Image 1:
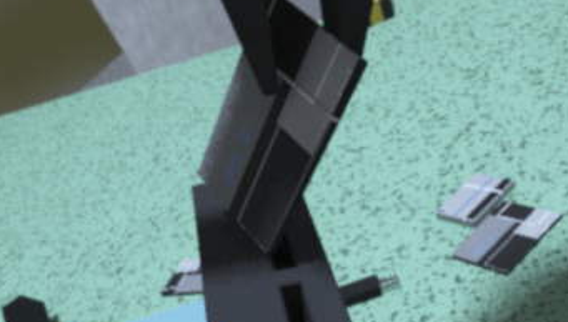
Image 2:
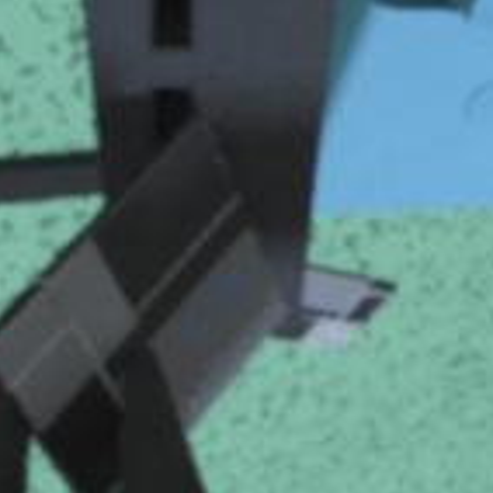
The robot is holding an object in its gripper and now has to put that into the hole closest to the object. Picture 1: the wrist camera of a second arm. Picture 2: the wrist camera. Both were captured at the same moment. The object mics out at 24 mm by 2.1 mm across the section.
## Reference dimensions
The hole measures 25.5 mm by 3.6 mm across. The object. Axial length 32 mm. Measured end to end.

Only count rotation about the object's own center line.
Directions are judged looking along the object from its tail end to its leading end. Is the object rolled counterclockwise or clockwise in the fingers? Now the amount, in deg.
Counterclockwise, 27 degrees
